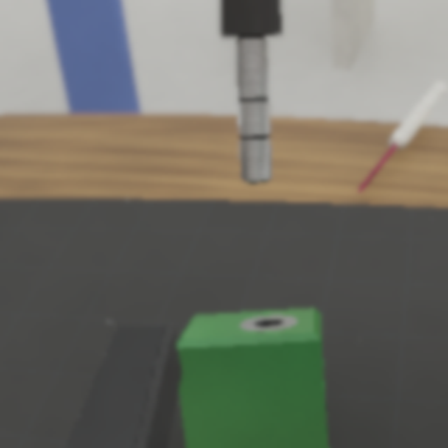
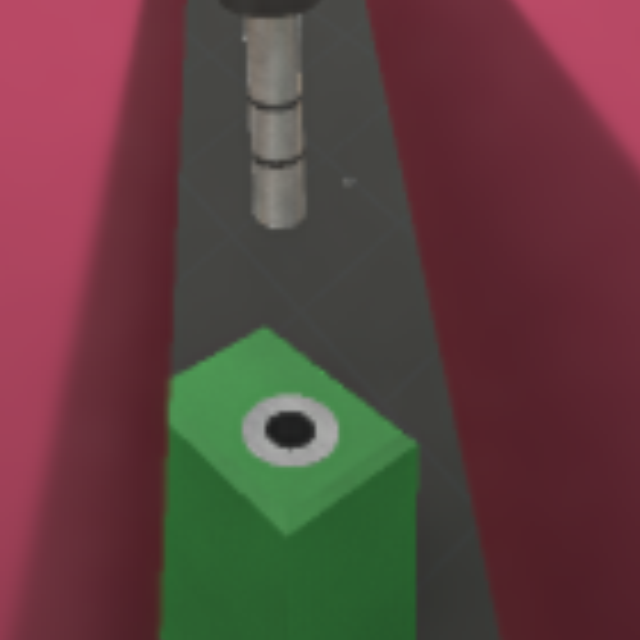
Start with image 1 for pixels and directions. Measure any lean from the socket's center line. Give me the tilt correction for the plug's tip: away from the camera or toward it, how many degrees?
Toward the camera, 4°

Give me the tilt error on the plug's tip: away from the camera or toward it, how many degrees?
Away from the camera, 4°
